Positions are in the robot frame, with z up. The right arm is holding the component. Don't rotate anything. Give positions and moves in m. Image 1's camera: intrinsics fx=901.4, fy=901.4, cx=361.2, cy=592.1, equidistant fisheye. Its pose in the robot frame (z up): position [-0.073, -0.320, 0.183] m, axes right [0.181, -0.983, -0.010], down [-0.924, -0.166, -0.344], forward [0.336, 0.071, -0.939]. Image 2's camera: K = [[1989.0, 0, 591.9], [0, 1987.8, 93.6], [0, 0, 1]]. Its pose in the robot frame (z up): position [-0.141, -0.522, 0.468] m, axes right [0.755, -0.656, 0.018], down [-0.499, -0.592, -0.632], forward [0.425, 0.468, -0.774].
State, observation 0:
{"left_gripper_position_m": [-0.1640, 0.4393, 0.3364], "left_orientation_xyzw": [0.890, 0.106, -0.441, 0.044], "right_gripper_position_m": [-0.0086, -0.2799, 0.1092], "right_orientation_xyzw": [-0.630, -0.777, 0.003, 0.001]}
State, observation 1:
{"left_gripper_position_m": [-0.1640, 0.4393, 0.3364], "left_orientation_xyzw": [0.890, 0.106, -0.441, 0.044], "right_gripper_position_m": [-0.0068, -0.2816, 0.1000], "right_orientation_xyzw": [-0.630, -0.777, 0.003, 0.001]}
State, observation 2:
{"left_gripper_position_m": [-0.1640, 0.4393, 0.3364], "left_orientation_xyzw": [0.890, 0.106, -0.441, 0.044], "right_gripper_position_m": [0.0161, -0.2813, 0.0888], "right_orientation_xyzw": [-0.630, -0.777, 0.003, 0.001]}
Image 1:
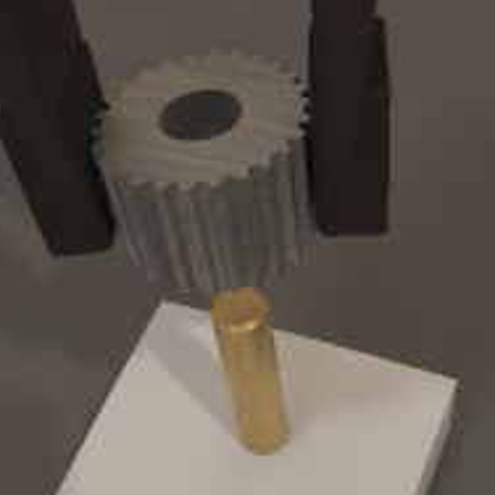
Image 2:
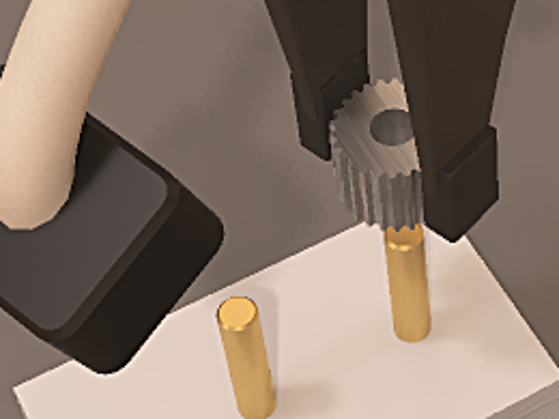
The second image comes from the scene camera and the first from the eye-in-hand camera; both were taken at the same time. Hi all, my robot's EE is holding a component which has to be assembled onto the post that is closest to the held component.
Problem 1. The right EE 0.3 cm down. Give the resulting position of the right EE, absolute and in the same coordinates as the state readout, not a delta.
[0.0161, -0.2813, 0.0858]
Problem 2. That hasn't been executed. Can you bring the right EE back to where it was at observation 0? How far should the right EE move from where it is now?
[-0.0247, 0.0014, 0.0204]
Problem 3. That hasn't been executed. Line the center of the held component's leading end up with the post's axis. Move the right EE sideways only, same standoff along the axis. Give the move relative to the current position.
[0.0000, 0.0000, 0.0000]
